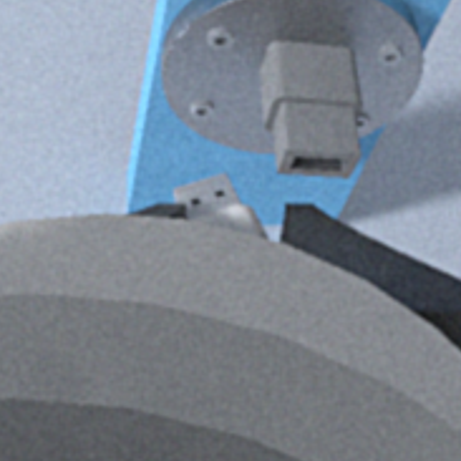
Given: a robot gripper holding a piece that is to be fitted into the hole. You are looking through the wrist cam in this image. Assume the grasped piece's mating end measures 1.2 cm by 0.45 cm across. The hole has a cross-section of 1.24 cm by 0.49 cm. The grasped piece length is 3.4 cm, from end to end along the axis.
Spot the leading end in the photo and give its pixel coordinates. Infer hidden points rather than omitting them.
(200, 186)

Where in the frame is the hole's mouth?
(319, 164)

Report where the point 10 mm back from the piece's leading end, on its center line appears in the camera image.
(215, 218)

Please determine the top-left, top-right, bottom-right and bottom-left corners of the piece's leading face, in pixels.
(172, 188), (225, 171), (227, 185), (175, 202)

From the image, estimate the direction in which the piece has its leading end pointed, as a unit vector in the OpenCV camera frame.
[-0.38, -0.65, 0.66]

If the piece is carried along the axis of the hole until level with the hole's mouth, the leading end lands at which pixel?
(199, 166)

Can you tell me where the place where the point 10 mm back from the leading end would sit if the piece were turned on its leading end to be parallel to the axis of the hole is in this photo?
(201, 226)

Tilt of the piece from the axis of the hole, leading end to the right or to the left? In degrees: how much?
Left, 17.5 degrees

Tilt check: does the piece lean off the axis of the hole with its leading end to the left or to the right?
Left

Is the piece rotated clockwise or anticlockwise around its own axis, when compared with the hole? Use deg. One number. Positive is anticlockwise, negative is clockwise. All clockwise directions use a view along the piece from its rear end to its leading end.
13.3

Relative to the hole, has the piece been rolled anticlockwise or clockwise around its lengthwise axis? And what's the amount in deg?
Anticlockwise, 13.3 degrees

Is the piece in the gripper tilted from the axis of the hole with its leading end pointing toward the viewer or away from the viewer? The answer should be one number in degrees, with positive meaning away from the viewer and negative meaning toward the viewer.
10.9

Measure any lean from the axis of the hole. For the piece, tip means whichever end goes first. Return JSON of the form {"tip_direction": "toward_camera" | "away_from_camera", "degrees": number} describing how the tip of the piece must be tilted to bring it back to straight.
{"tip_direction": "toward_camera", "degrees": 10.9}

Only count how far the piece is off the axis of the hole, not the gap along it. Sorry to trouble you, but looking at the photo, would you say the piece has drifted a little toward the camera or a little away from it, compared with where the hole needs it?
toward
